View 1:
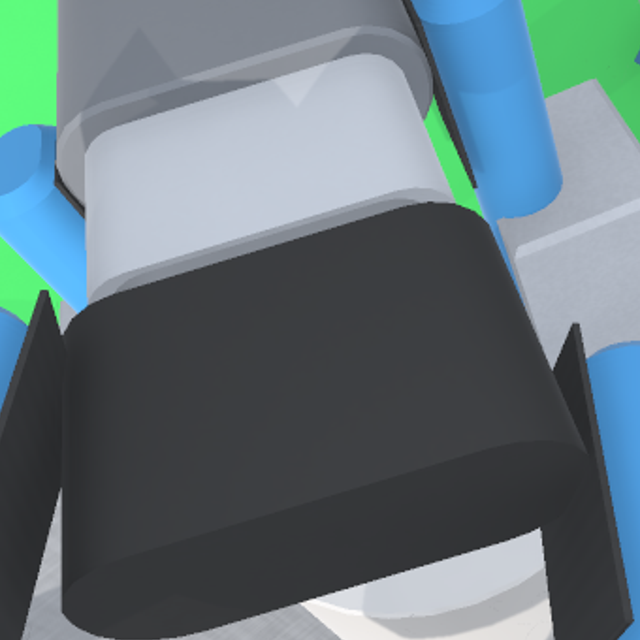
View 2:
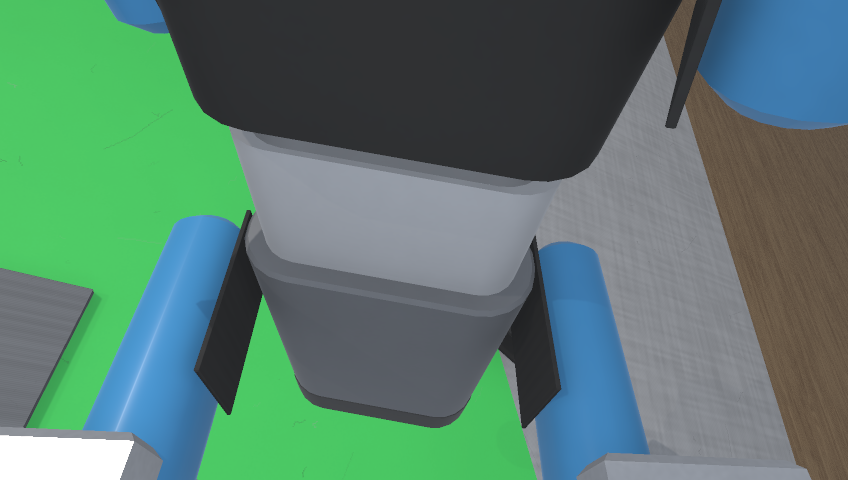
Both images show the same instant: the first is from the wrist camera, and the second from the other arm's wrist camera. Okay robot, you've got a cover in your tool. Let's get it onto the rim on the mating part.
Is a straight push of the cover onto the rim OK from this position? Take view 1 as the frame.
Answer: Yes. It's lined up and straight, so push it straight on.
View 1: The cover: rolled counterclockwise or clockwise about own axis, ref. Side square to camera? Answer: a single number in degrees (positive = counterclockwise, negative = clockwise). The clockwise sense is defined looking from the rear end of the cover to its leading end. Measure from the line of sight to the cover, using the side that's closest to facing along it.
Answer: 8.4
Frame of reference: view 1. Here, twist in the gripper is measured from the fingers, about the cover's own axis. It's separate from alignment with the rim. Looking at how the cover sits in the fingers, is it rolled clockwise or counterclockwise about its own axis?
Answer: Counterclockwise
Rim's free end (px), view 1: (278, 274)
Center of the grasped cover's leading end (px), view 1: (283, 305)
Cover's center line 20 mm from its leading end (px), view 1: (322, 495)
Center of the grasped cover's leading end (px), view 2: (399, 101)
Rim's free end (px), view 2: (398, 132)
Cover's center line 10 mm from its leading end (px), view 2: (405, 3)
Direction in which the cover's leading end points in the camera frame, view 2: [-0.09, 0.57, 0.81]
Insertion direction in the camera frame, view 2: [-0.09, 0.57, 0.81]
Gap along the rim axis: 4 mm
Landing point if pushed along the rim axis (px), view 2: (397, 131)
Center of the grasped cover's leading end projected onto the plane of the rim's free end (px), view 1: (277, 274)
